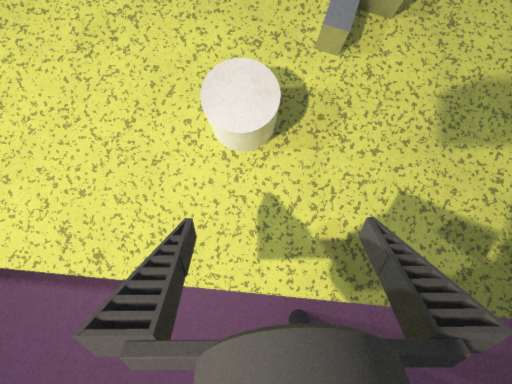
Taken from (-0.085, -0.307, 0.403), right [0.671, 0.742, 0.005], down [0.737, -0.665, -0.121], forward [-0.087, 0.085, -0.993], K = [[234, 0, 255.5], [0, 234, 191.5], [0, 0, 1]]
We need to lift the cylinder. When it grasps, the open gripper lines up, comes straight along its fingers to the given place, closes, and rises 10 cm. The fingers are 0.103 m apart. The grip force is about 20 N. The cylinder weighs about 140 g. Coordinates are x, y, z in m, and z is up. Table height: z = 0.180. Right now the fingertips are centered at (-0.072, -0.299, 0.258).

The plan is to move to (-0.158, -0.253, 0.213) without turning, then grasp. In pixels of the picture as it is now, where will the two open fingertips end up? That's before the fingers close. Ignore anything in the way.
(184, 113) and (304, 113)

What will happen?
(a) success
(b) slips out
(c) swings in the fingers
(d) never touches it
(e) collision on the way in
a

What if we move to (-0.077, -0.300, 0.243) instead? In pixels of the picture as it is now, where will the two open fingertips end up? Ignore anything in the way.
(194, 221) and (345, 221)

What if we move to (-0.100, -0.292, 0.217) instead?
(191, 193) and (319, 193)

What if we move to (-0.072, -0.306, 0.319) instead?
(134, 247) and (425, 246)

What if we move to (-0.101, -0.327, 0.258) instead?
(129, 223) and (297, 222)

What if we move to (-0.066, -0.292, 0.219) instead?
(219, 225) and (351, 225)

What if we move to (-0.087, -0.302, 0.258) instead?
(174, 212) and (340, 211)

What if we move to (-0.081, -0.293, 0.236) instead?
(200, 211) and (344, 210)

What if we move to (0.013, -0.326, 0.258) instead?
(255, 370) and (434, 369)
